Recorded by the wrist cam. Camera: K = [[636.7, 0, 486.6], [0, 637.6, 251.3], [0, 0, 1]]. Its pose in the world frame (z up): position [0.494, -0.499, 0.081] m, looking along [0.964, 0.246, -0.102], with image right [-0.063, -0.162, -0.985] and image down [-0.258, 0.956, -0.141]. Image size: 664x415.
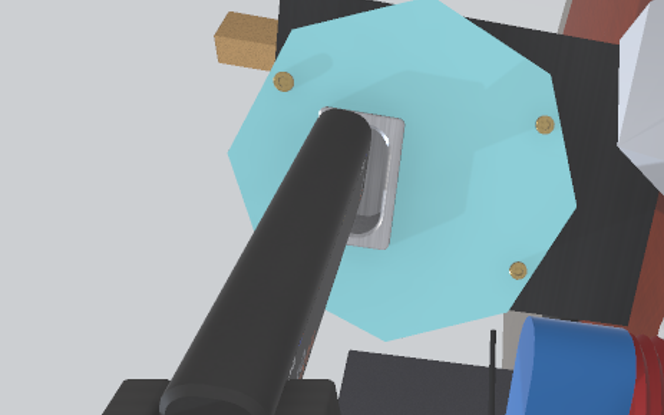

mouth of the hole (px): (354, 181)
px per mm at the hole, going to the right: 3.7
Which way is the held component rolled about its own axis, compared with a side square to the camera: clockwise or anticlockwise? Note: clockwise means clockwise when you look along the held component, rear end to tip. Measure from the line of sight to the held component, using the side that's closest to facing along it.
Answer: anticlockwise
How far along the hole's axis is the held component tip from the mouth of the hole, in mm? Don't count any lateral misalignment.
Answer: Hard to tell from nearly end-on: probably 0 to 13 mm. A look from the side would settle it.
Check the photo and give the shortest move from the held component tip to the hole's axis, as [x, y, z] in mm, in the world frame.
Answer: [0.0, 6.1, -3.7]
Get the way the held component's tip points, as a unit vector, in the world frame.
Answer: [0.94, -0.34, -0.01]
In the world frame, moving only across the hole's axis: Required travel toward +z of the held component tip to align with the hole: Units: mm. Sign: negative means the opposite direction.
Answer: -4
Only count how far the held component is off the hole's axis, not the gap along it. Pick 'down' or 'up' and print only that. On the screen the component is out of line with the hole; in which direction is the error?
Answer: up
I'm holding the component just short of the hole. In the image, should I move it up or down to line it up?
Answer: down
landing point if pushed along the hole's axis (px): (343, 156)
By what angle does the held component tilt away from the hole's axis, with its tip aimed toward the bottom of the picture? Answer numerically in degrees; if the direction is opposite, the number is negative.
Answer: -19
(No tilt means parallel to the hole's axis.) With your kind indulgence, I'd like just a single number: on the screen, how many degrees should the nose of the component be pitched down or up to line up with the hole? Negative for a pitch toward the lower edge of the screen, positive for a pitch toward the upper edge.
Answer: -19°
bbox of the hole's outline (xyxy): [322, 125, 387, 234]
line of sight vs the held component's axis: 29 degrees
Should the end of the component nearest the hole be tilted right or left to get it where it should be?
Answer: left
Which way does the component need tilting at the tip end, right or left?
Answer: Left
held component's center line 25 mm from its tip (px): (320, 207)
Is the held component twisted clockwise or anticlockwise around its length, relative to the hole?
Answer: clockwise
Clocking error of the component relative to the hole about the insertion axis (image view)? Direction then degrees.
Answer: CW 4 deg
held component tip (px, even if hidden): (340, 158)
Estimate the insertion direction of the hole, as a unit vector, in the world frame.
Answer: [1.00, 0.00, 0.00]
